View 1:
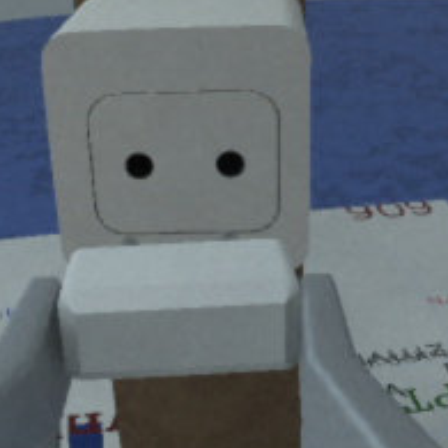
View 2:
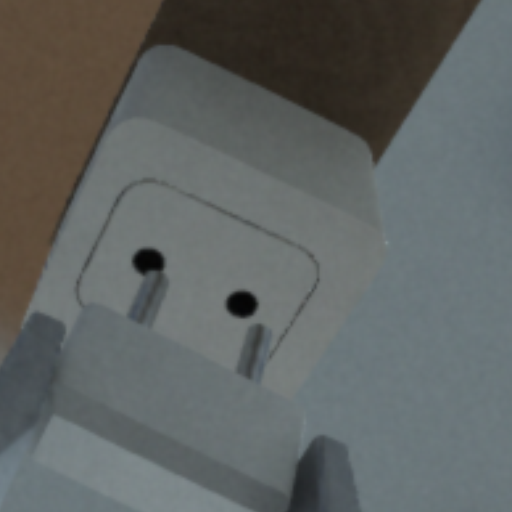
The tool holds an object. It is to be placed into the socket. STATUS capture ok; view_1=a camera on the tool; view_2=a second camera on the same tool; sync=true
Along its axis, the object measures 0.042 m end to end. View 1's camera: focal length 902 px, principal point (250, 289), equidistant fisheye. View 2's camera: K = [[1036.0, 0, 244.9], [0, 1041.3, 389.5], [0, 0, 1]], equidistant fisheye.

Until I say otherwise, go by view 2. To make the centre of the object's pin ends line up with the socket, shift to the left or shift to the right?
left
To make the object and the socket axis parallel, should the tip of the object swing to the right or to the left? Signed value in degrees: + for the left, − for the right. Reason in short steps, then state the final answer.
Tip at (209, 306)
30 mm back along its center line: (166, 428)
If it were straight, that would be at (194, 421)
The difference has a component of 26.8 px to the left
At about 7.11 px/mm, that's 26.8 / 7.11 = 3.8 mm
Its tail end leans asin(3.8 / 30) = 7° that way, so its tip points to the right
So: +7
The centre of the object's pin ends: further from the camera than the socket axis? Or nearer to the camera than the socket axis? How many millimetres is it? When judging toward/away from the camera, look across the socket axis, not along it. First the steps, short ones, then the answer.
View 2: tip at (209, 306), socket at (195, 283)
View 1: tip at (178, 243), socket at (184, 165)
Let g be the gap along the axis, d the offset away from view 2's camera, and s the offset to the right in view 2
s ≈ 2.8 mm
In view 2 it looks 3.4 mm out along the axis: 0.52 g + 0.86 d - 0.01 s = 3.4
In view 1 it looks 15.0 mm out along the axis: 0.37 g - 0.78 d + 0.5 s = 15.0
Solving: g = 19.9 mm, d = -8.0 mm
So: 8.0 mm nearer
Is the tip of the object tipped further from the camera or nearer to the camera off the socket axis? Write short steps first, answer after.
If it were straight, the object would be seen about 32° from end-on
It's seen about 37° from end-on
Its tail end leans 37 - 32 = 5° further from the camera, so its tip points nearer to the camera
So: nearer
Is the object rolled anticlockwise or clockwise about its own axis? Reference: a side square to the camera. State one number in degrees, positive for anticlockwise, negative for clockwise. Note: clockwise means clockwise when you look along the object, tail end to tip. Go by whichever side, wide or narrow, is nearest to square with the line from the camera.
-10
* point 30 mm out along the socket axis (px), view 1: (172, 227)
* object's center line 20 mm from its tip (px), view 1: (179, 283)
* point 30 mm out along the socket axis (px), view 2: (181, 380)
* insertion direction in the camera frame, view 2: [0.04, -0.60, 0.80]
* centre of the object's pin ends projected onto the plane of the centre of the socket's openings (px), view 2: (216, 247)
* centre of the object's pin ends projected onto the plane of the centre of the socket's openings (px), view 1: (186, 202)
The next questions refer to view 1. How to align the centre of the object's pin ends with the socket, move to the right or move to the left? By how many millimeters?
1.8 mm left
